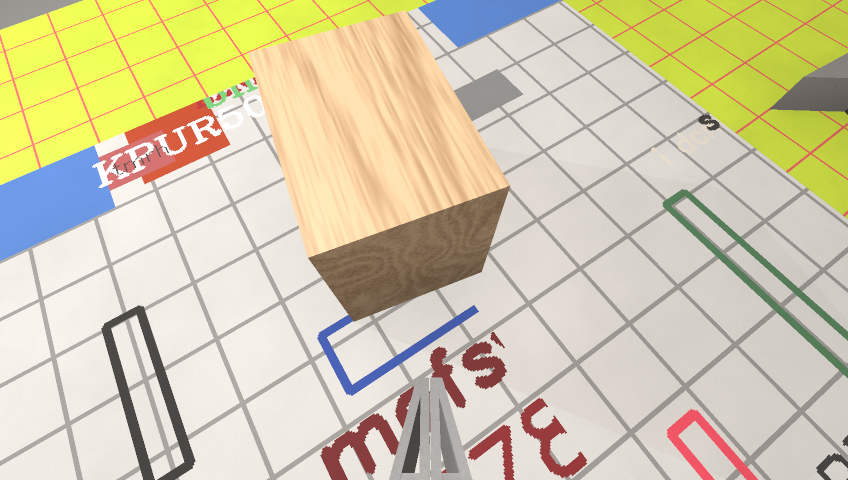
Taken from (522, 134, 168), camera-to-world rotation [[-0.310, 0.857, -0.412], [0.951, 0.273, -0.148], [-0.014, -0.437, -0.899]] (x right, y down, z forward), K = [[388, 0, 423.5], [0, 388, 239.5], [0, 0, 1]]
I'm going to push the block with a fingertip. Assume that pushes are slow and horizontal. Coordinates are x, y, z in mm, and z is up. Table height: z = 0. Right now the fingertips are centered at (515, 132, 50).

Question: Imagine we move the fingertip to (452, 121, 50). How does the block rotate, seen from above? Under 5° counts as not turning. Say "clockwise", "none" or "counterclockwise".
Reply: counterclockwise

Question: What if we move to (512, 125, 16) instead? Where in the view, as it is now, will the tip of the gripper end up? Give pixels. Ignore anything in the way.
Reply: (413, 392)

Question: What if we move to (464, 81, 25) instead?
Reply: (349, 236)

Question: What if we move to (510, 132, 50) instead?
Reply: (434, 384)

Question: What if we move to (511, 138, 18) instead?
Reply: (449, 401)

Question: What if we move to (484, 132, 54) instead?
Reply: (460, 293)

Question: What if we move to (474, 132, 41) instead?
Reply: (465, 279)

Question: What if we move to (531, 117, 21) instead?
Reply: (374, 442)
